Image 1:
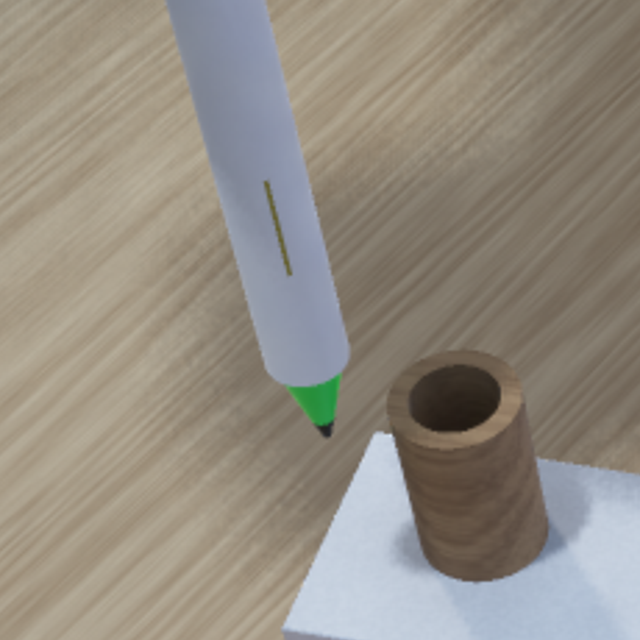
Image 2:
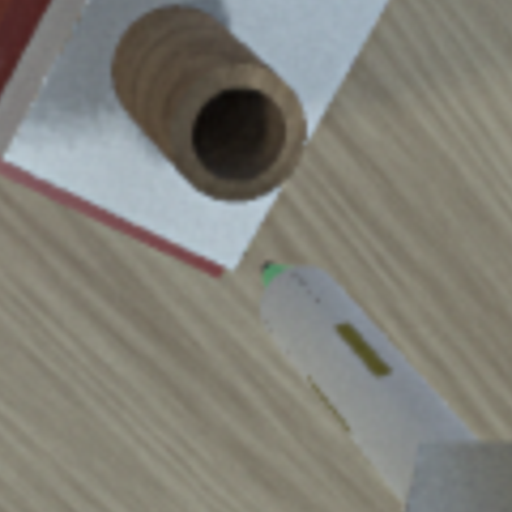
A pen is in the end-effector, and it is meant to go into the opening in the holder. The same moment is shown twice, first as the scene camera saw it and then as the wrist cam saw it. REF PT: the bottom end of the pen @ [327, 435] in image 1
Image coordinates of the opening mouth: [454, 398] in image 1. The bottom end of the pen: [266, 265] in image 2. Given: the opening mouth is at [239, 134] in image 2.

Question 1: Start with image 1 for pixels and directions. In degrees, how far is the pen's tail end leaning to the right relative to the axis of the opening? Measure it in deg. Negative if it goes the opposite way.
+1
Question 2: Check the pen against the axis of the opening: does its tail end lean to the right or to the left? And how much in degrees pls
1° right
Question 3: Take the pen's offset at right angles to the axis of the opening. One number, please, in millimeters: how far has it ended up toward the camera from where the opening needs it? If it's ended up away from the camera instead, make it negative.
+3 mm
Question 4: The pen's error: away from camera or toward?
Toward the camera.
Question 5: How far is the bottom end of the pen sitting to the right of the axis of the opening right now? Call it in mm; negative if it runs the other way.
-15
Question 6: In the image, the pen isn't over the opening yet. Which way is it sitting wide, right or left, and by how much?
Left, 15 mm
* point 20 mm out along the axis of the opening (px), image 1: [426, 275]
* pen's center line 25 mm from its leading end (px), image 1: [286, 274]
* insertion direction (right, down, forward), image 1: [0.00, 0.63, 0.78]
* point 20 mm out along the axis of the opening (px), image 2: [299, 195]
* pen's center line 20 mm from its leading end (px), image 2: [322, 331]
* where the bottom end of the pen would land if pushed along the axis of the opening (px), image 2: [261, 260]
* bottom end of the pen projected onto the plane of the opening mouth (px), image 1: [330, 445]
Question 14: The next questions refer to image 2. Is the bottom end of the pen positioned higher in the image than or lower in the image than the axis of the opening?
lower
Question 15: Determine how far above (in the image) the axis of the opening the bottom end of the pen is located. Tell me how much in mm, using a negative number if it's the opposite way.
-15
